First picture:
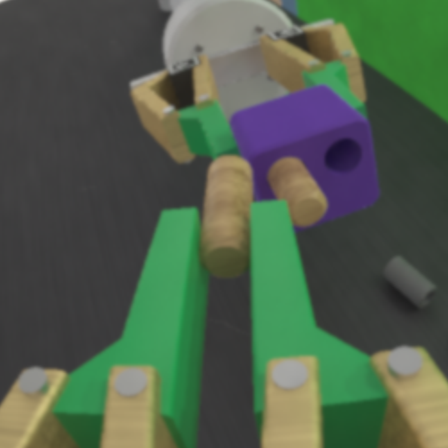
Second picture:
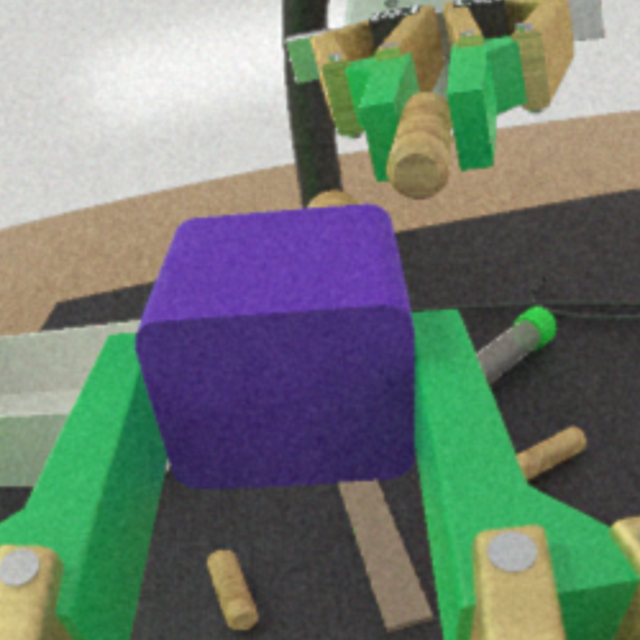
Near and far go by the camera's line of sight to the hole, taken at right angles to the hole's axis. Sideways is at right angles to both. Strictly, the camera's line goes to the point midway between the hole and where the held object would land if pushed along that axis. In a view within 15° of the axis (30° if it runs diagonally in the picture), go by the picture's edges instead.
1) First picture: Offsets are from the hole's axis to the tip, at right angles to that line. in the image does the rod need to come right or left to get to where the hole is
right
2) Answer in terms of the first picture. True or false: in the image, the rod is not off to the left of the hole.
False
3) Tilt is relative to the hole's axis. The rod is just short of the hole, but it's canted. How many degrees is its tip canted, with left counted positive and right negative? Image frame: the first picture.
-10.9°
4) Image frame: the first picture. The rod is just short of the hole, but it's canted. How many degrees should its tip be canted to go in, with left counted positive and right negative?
+10.9°
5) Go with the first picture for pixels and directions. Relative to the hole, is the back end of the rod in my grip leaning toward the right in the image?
No
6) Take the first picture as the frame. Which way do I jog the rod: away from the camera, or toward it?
away
